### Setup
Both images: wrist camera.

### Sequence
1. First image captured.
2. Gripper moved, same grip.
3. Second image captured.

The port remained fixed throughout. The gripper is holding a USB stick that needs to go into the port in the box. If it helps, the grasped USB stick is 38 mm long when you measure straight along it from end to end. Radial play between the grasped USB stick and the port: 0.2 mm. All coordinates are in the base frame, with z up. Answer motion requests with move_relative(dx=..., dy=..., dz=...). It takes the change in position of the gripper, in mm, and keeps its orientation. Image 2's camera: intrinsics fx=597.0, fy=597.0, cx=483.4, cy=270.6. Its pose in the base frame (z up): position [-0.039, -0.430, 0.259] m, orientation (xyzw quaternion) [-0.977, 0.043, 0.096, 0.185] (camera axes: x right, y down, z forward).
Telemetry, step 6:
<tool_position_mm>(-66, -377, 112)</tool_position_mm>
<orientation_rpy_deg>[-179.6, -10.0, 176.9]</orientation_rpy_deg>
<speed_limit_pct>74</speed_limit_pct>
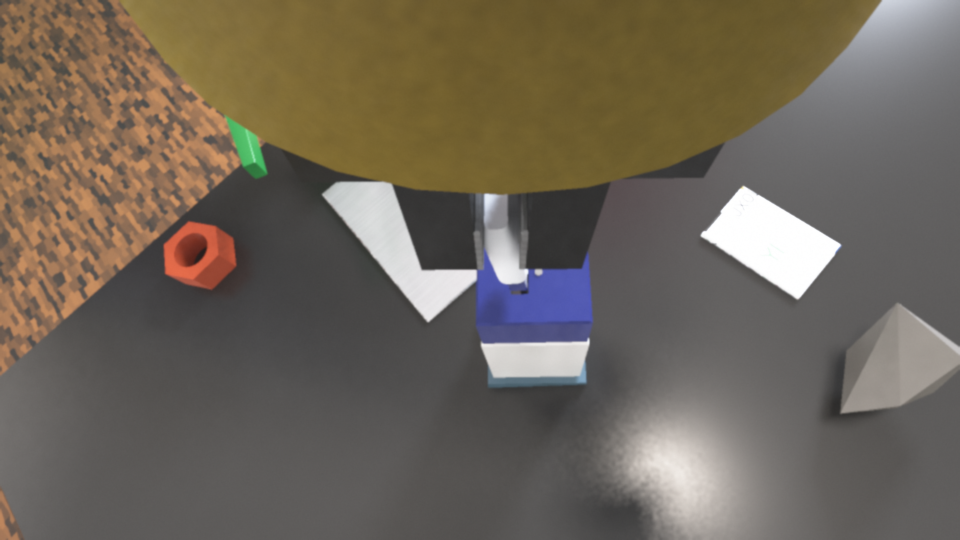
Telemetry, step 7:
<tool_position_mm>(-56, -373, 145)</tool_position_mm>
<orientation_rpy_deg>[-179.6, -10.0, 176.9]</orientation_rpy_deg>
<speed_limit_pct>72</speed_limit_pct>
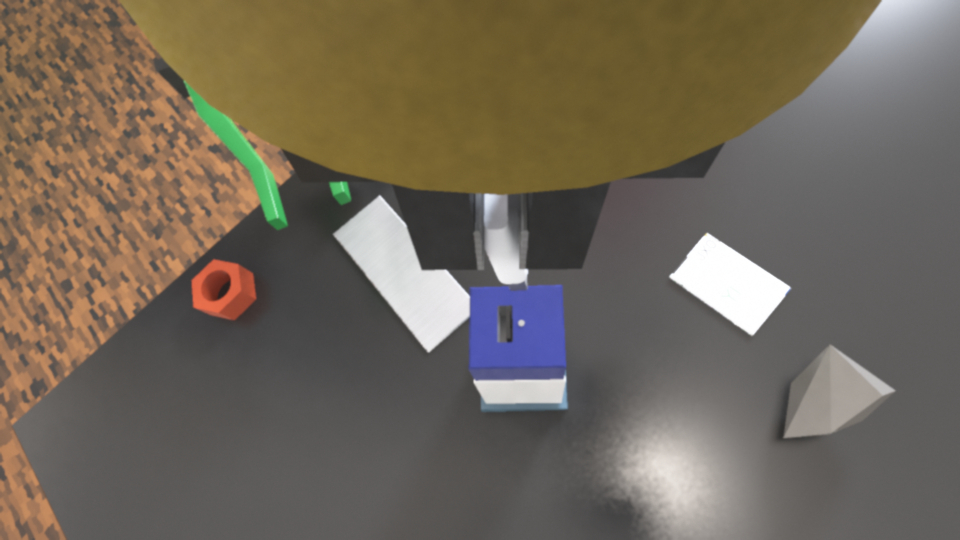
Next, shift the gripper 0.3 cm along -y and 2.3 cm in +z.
move_relative(dx=0, dy=-3, dz=23)

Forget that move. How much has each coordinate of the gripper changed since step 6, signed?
(10, 4, 33)
